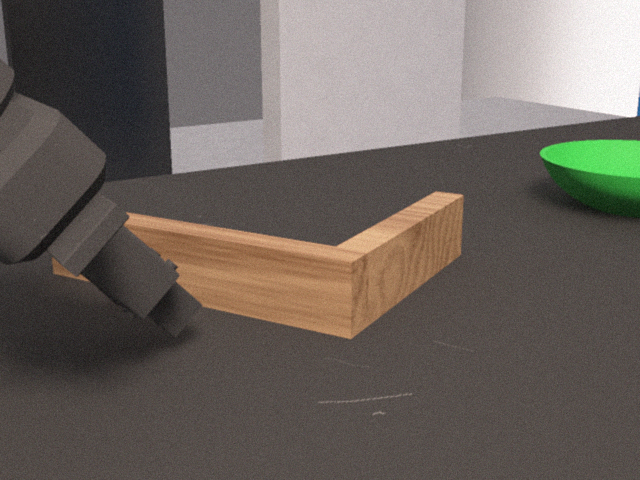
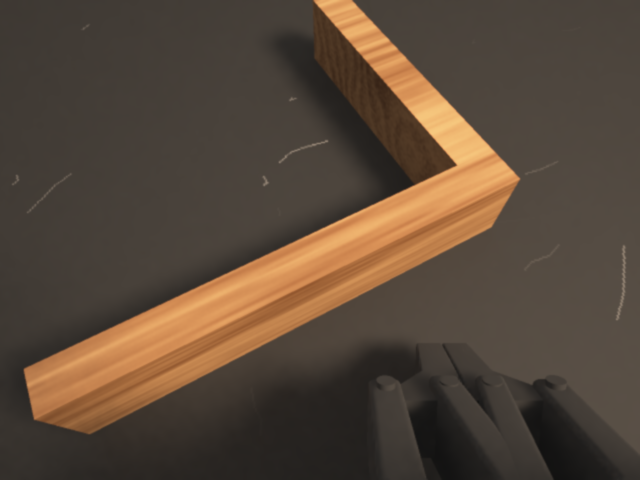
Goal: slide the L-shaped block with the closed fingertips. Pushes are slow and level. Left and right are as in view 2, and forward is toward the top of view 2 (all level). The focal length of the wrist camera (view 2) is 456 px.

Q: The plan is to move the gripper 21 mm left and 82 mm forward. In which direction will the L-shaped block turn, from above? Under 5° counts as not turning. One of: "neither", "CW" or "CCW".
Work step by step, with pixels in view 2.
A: The push goes from (440, 366) to (358, 154).
In view 2, it goes mostly up.
The center of mass is at (340, 197). Projected to the push's height, it's at (340, 202).
The push's line passes right of the center of mass.
Pushing up, right of the center of mass, turns it counterclockwise.
Answer: CCW

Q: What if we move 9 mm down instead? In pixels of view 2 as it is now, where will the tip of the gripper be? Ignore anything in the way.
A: (434, 373)

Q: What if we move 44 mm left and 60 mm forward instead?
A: (299, 202)
